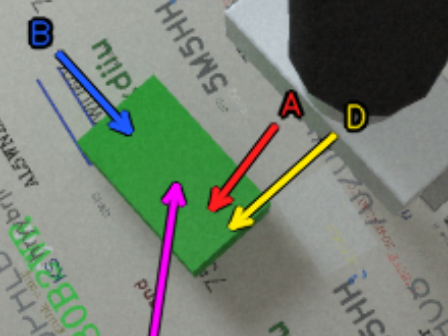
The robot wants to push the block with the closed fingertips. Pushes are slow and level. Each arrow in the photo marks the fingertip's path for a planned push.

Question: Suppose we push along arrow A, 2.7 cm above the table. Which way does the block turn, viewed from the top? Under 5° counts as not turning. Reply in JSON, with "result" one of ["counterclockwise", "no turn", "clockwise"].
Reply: {"result": "clockwise"}
